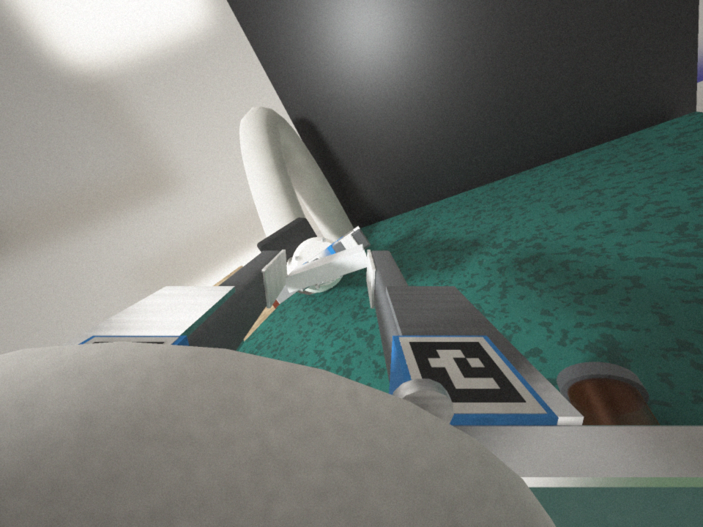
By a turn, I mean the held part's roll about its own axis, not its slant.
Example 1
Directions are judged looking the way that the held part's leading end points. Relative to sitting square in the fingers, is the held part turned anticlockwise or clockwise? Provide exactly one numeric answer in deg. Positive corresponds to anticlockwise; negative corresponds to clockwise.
20
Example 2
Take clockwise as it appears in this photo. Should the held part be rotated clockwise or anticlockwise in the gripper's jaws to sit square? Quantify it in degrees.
Clockwise, 20 degrees
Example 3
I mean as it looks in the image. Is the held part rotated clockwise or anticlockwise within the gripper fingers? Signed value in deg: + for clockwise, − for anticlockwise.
-20
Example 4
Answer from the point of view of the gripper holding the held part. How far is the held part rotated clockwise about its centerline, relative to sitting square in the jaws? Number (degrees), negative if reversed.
-20
